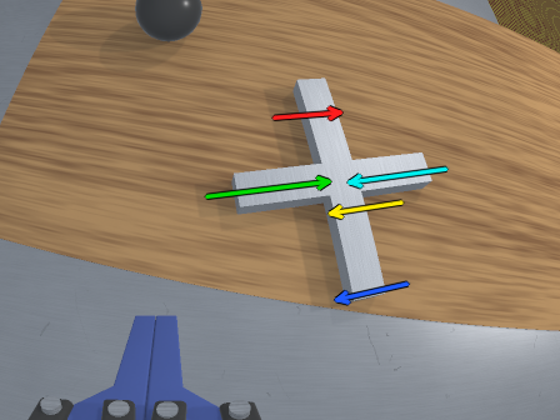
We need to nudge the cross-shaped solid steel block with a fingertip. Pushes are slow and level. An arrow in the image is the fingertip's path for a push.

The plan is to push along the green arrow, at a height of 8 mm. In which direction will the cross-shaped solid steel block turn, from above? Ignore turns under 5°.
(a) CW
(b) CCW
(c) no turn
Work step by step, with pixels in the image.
The push goes from [207, 196] to [328, 181].
In the image, it goes mostly right.
The center of mass is at [338, 181].
The push's line passes through the center of mass.
Pushing right, through the center of mass, slides it with almost no turn.
Answer: c
